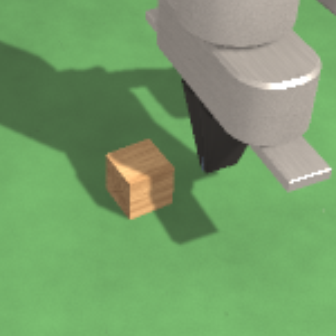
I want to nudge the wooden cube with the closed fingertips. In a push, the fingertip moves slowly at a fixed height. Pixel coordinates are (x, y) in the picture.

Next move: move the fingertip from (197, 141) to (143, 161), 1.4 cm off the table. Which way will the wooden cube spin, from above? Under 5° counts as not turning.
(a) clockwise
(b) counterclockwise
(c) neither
b
